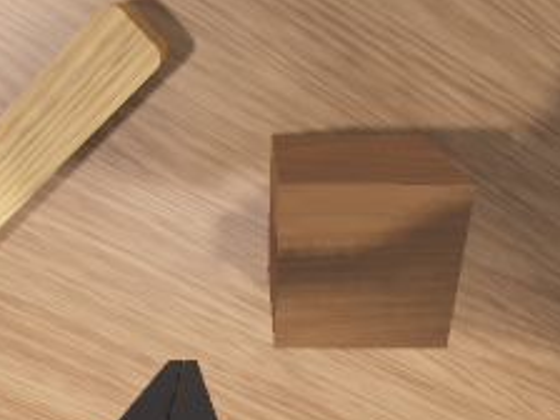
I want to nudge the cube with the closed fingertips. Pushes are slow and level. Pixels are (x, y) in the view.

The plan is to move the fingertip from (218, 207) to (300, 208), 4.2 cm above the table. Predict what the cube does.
It slides, and turns clockwise by about 10° (seen from above).
